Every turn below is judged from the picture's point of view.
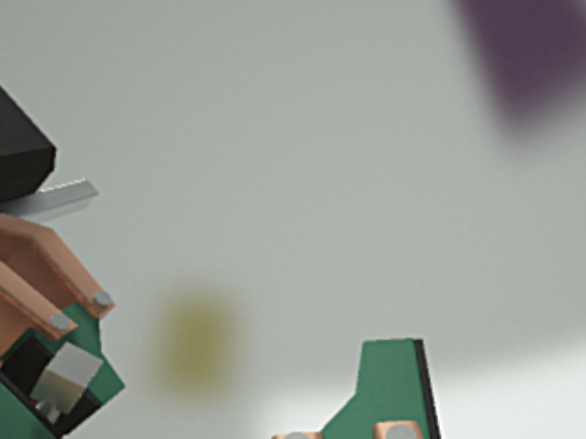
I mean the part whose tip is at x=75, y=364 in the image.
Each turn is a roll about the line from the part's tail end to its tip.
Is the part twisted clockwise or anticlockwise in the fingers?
Anticlockwise
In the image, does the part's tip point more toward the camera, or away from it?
Toward
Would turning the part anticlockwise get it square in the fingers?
No
